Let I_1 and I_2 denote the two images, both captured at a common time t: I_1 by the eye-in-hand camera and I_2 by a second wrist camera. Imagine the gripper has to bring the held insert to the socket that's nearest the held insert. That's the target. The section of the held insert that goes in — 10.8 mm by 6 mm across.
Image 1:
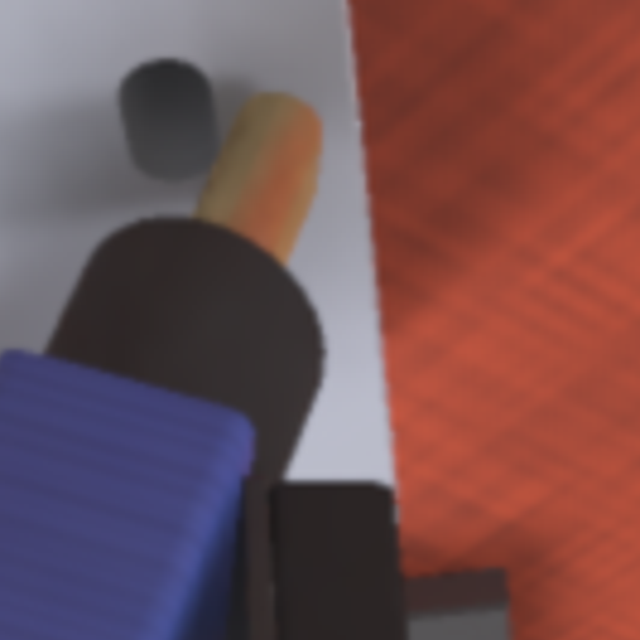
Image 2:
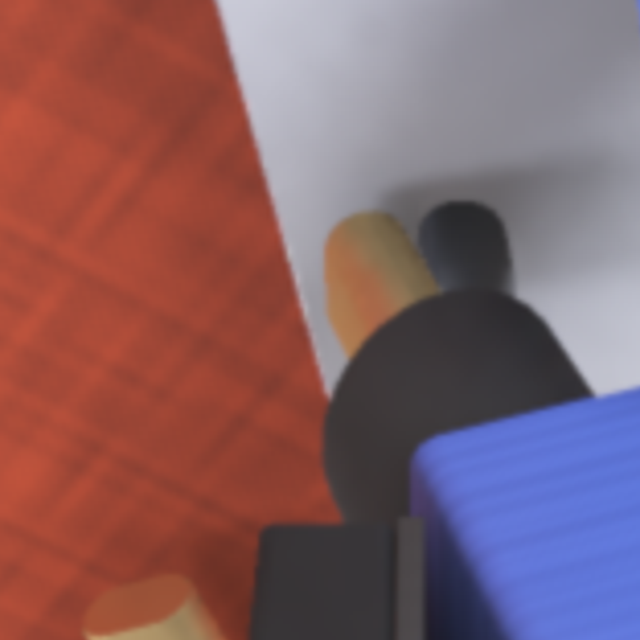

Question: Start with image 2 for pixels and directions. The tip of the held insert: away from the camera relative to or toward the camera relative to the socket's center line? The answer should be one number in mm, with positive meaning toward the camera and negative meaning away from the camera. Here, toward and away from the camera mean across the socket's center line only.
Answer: 1

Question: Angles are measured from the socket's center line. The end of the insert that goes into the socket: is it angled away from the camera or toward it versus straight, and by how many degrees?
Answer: Away from the camera, 2°
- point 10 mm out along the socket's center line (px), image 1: [174, 231]
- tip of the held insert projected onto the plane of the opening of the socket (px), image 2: [364, 254]

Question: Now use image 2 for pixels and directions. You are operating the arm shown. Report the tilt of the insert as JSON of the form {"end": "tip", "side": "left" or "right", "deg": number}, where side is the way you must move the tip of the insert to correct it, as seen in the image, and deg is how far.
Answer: {"end": "tip", "side": "right", "deg": 20}
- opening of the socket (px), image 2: [467, 262]
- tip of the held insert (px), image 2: [363, 270]
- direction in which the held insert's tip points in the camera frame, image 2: [-0.34, -0.47, 0.82]

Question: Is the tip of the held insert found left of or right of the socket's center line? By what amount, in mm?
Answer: left, 7 mm

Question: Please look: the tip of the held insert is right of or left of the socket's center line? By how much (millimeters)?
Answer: left, 7 mm
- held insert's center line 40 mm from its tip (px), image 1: [78, 617]
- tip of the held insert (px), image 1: [279, 149]
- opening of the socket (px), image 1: [169, 121]
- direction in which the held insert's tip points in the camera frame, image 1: [0.34, -0.81, 0.48]
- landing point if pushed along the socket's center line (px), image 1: [278, 129]

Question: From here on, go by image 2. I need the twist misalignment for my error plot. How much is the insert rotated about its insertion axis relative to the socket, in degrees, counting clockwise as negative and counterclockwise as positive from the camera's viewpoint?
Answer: -10°

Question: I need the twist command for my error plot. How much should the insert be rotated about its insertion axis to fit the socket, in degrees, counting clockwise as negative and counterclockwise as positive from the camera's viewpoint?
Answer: 10°
